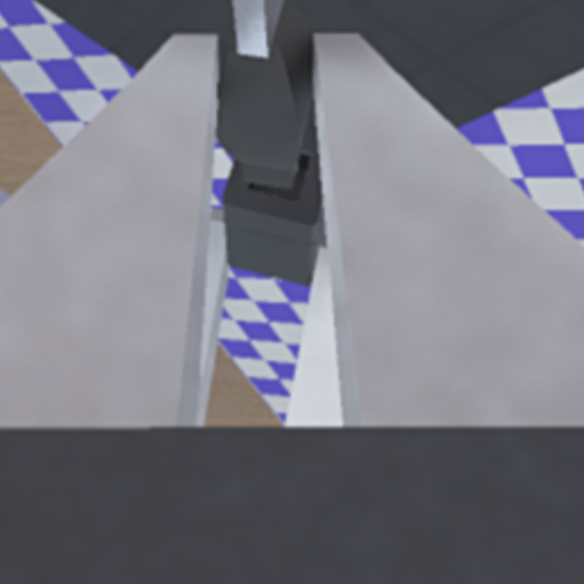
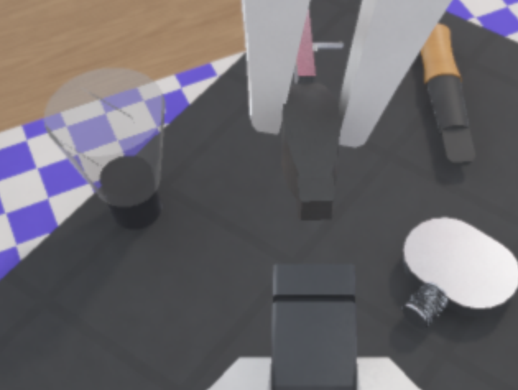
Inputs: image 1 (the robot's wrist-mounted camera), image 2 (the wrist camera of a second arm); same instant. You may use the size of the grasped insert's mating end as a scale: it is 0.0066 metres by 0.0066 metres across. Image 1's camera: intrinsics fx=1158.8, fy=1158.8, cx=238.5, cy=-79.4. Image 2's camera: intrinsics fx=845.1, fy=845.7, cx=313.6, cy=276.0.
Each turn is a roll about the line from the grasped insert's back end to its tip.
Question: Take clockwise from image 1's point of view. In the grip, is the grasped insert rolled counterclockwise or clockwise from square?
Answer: Clockwise
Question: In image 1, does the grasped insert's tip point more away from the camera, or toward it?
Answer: Away
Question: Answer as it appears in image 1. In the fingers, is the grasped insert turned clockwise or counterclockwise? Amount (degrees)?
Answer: Clockwise, 13 degrees
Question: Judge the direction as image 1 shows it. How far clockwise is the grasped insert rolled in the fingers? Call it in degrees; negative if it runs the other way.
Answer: 13
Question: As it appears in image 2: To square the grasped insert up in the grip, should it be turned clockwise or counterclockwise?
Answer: Clockwise
